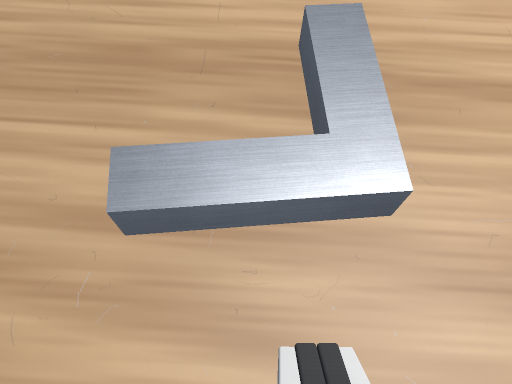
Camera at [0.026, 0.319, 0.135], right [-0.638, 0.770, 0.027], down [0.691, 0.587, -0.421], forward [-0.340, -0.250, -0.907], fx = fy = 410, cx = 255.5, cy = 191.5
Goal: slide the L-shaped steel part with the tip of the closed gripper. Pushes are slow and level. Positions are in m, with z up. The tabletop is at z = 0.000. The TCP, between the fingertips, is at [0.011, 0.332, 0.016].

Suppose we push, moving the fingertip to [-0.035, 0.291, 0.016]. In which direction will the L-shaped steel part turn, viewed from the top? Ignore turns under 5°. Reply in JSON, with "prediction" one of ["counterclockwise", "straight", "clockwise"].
{"prediction": "straight"}

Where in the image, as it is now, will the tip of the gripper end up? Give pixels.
[298, 167]

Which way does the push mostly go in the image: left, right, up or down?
up

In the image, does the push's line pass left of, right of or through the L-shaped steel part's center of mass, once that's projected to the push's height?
Through it

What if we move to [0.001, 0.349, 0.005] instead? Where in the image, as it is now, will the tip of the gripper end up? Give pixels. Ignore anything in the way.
[378, 382]

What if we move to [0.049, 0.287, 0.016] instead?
[95, 370]

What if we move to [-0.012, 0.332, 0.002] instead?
[351, 308]
